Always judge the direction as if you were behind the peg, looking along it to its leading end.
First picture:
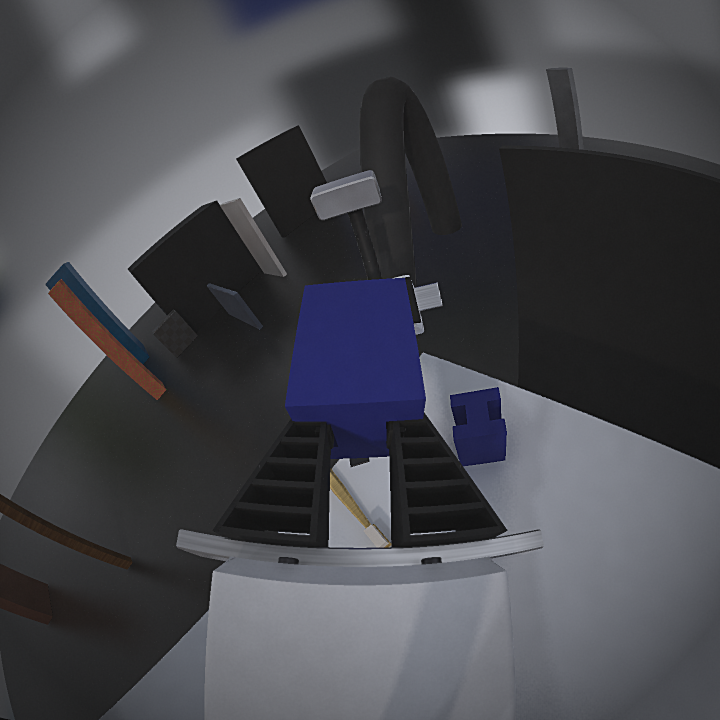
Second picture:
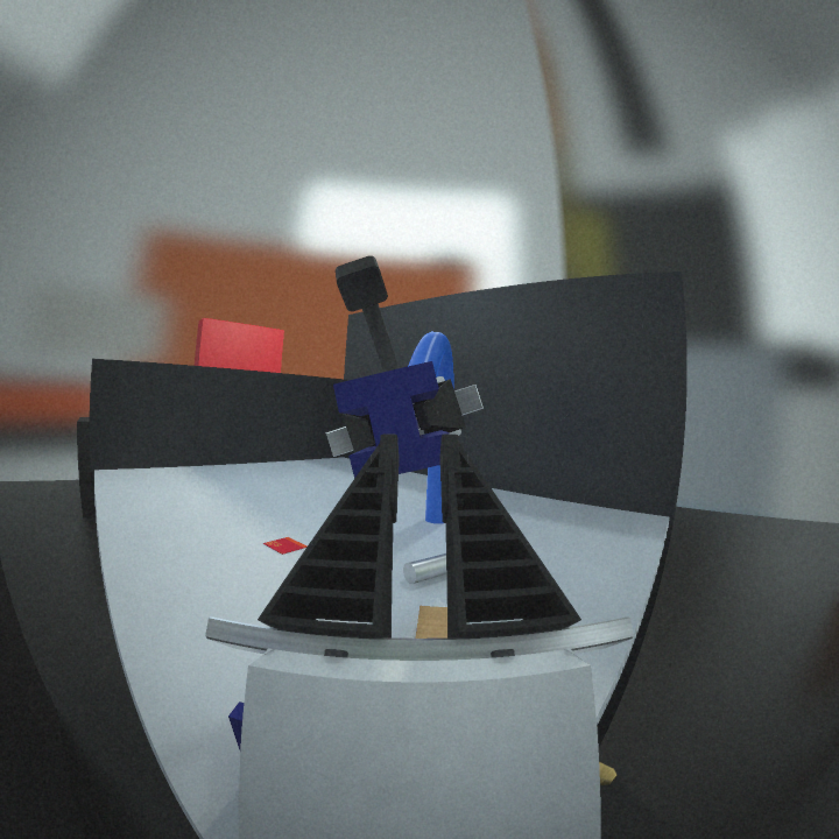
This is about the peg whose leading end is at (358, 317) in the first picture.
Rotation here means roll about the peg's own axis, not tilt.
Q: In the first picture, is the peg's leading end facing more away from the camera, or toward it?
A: Away

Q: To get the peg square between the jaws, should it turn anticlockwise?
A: No

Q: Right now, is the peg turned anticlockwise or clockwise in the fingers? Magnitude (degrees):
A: Anticlockwise, 5°
